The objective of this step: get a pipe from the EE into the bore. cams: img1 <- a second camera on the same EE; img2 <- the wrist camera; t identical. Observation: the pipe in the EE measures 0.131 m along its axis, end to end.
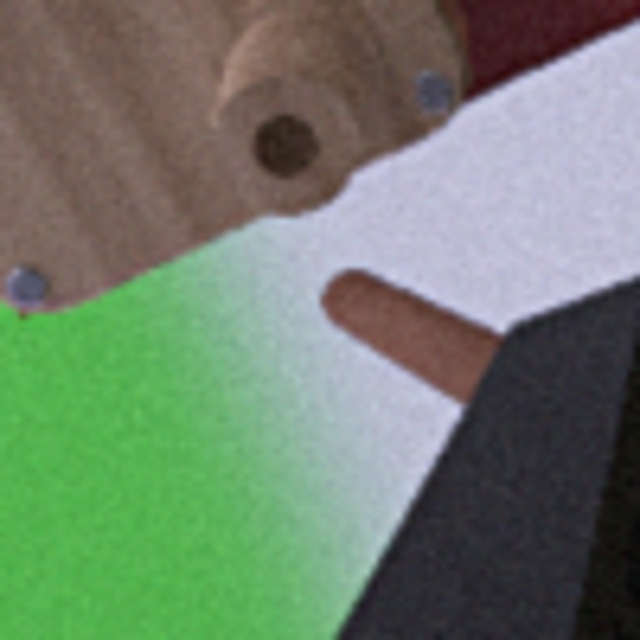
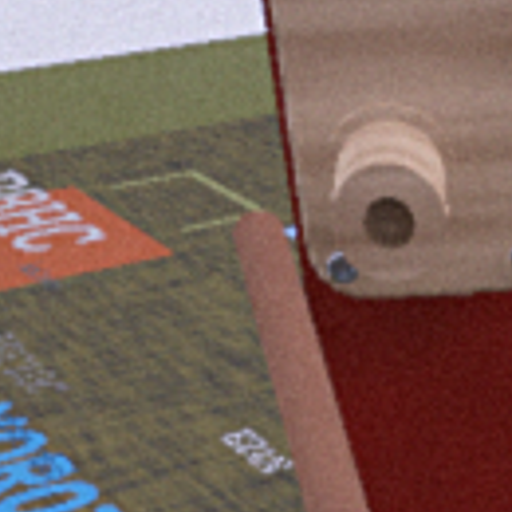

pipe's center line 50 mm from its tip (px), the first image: (446, 350)
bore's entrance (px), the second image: (389, 223)
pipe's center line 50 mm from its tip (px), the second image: (328, 479)

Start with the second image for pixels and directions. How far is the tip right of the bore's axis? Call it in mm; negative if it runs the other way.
-16.9

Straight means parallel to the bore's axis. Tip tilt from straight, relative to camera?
15° toward the camera.

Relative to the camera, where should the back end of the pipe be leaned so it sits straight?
Toward the camera
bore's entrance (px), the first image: (285, 146)
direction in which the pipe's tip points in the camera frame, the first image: [-0.22, 0.02, 0.97]
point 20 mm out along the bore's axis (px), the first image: (274, 215)

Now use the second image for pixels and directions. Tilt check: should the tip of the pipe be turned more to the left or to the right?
right

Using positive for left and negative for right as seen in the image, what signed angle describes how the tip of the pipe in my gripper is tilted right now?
15°
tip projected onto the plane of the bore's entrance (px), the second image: (261, 224)
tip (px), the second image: (259, 233)
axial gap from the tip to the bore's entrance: 4.2 mm
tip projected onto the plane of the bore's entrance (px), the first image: (354, 284)
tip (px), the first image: (353, 300)
